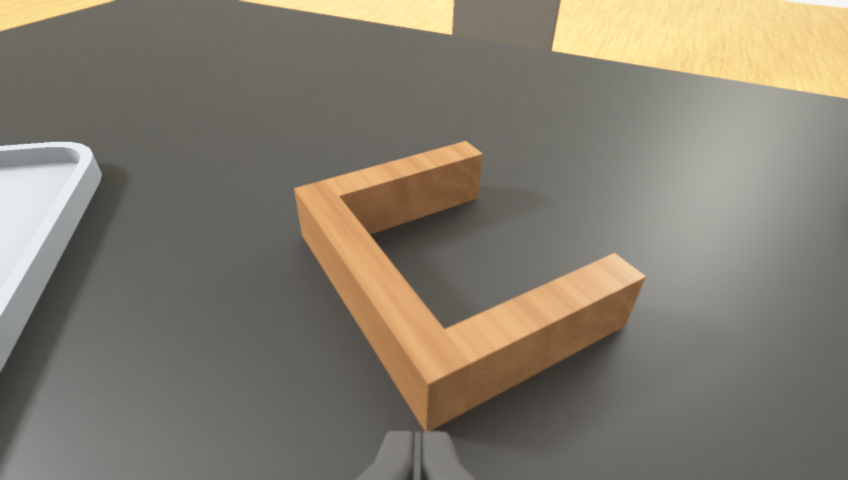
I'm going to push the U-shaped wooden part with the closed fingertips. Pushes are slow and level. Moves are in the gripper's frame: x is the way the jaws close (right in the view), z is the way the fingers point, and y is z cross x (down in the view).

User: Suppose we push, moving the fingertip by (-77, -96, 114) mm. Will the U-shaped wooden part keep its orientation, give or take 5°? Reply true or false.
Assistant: true
